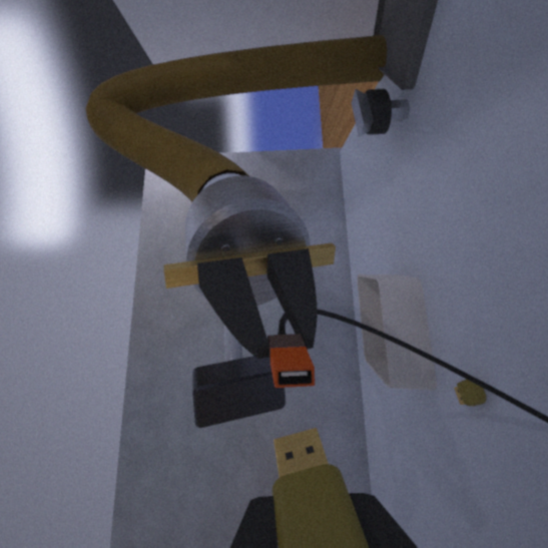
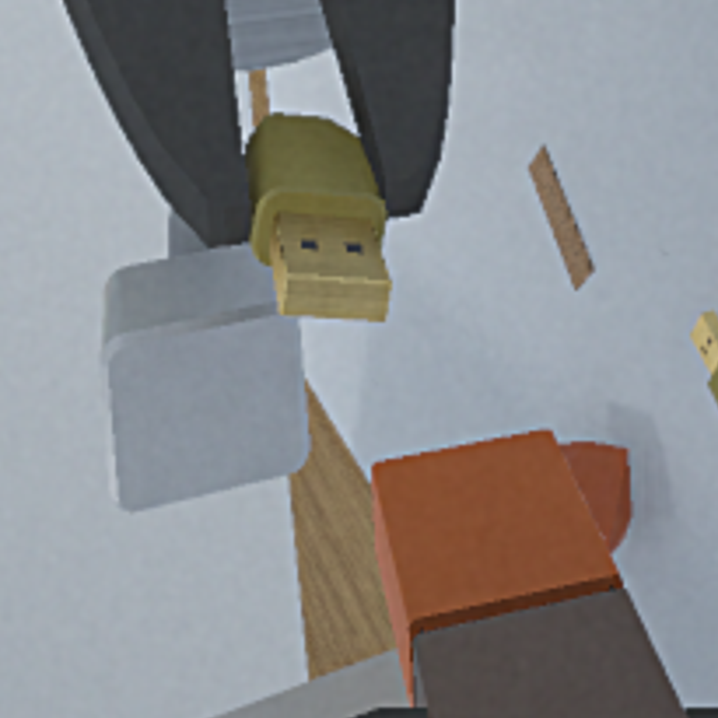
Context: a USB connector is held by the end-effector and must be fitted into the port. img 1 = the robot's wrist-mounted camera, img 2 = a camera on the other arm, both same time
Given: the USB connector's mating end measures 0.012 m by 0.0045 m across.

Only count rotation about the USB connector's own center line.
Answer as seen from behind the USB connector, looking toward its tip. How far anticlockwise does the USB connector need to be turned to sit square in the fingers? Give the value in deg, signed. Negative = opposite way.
-13.0
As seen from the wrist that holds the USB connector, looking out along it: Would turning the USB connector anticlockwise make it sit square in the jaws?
no
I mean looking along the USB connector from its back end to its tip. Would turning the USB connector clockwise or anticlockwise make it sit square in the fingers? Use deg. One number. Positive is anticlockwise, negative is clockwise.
-13.0
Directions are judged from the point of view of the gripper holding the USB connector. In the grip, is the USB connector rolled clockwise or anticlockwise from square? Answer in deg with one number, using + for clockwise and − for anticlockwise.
-13.0
